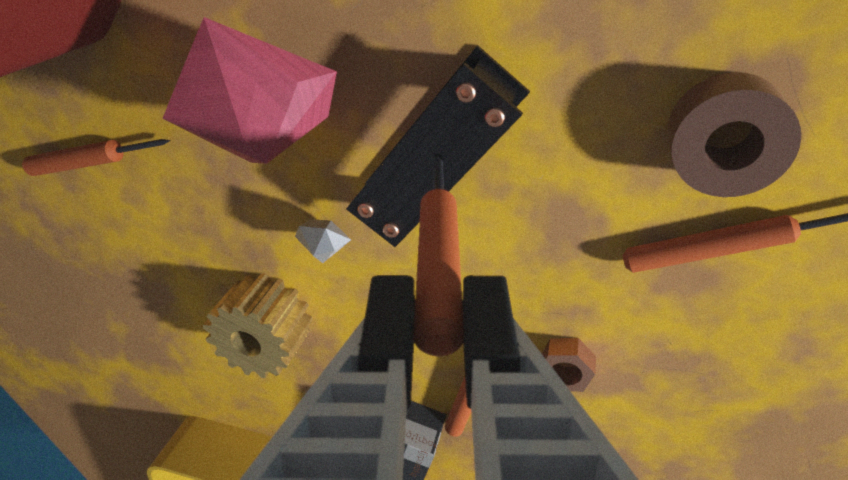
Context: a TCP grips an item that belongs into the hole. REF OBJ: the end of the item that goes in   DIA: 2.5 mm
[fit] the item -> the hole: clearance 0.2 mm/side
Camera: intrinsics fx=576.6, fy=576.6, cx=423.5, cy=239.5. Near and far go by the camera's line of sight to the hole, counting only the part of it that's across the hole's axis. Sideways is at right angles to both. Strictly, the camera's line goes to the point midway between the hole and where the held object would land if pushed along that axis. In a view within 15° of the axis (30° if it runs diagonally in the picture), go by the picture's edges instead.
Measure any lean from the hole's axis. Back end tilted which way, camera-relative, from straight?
Toward the camera.
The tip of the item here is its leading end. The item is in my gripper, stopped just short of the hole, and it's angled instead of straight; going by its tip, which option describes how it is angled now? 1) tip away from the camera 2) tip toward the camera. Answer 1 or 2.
1
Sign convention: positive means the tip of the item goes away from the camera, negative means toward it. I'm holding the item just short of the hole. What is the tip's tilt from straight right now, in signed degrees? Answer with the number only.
8
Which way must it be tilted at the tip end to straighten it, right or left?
right
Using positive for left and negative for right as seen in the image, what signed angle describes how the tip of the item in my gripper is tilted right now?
11°
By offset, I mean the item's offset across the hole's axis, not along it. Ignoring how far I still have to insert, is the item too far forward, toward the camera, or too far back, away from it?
It's too far forward.
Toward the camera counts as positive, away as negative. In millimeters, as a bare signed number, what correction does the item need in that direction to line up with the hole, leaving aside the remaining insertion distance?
-6.6
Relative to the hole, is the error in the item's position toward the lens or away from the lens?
Toward the lens
